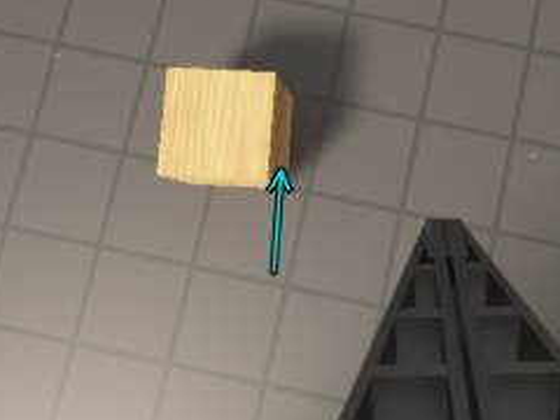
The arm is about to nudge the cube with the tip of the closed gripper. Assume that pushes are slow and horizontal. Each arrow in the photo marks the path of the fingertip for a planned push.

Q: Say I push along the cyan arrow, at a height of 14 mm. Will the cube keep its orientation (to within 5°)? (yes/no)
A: no
